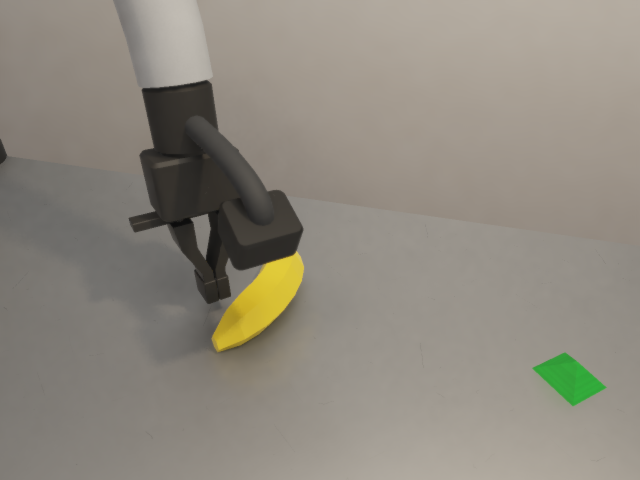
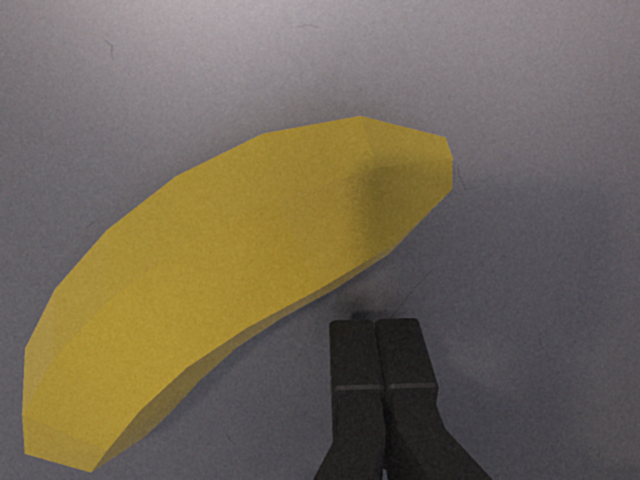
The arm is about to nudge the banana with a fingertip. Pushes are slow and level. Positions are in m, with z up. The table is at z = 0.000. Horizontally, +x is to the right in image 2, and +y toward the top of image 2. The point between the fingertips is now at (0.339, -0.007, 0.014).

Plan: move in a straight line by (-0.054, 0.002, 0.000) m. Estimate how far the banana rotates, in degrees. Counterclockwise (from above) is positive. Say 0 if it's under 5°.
-15

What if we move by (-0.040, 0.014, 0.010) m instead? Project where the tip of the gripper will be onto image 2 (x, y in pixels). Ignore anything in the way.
(166, 334)

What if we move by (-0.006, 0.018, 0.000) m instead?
(348, 286)
